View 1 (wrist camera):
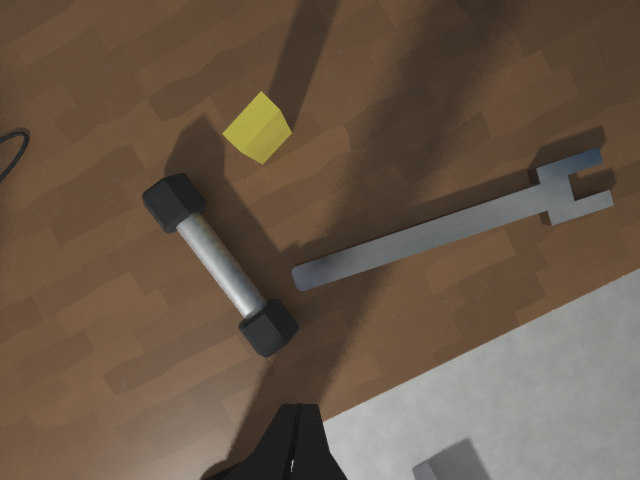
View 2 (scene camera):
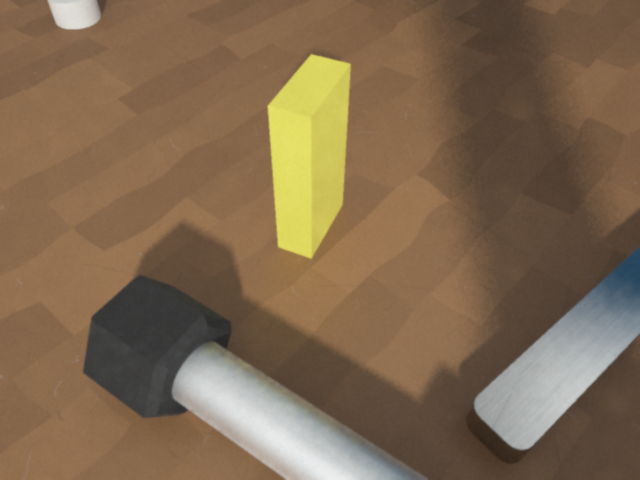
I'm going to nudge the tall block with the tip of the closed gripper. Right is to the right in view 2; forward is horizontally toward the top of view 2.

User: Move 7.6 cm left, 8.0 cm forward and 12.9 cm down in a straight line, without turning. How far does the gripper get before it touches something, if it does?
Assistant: All the way
